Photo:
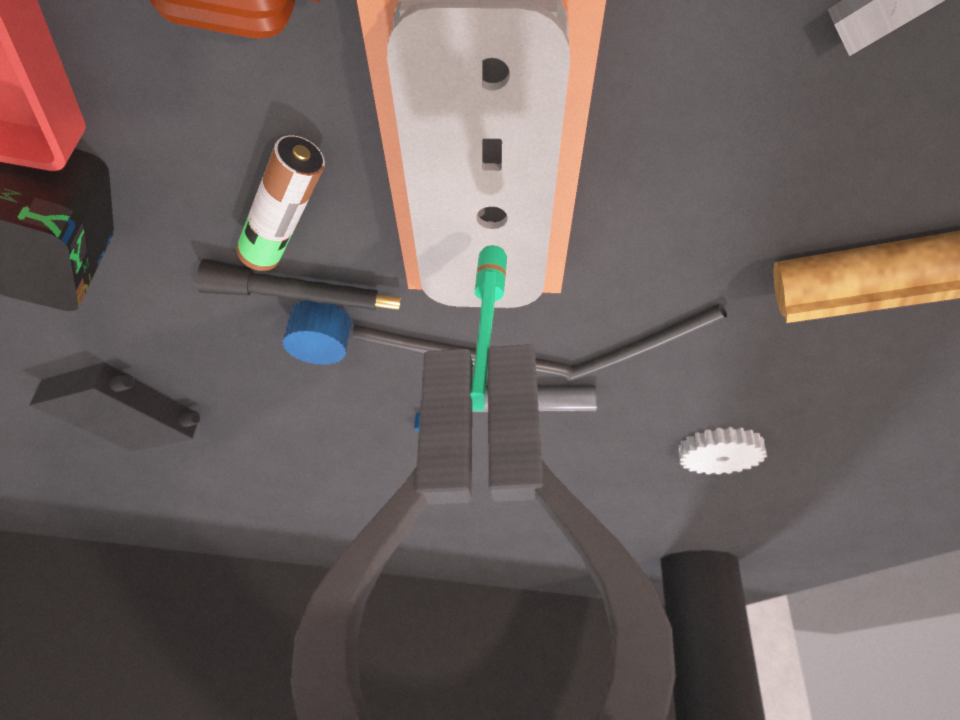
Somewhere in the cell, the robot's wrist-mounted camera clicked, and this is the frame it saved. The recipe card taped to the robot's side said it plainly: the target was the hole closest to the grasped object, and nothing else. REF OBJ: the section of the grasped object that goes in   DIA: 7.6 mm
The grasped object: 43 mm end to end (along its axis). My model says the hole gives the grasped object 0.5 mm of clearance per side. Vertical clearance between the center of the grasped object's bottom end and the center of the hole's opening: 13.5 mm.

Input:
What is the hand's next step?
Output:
Tilt the grasped object's back end 3 degrees to the right and 4 degrees toward the viewer, pivoting on its tip. Move the grasped object 0.8 mm to the left and 1.3 mm away from the viewer. Then slide it straight in.
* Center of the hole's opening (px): (491, 218)
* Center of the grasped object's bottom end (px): (493, 252)
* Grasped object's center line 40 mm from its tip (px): (478, 390)
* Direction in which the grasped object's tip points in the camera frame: [0.09, -0.88, 0.46]
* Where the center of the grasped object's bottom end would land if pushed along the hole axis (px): (495, 215)
